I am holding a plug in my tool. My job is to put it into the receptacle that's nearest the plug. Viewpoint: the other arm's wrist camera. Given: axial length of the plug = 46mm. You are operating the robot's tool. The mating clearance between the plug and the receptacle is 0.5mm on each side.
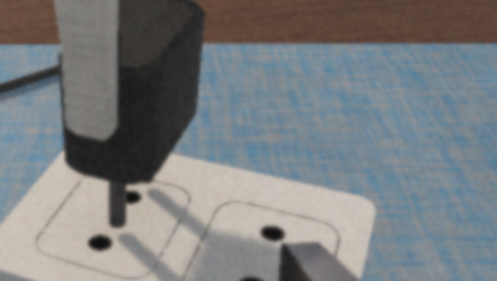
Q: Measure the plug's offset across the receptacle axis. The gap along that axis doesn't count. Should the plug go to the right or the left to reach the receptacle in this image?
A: The left
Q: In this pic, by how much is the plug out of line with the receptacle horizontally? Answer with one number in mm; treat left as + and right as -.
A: -4 mm
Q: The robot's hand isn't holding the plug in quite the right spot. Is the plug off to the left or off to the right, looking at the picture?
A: It's off to the right.
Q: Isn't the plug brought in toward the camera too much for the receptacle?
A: No
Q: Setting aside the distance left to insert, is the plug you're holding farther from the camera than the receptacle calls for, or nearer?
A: Farther
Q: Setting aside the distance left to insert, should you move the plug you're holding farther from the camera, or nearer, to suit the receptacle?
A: Nearer
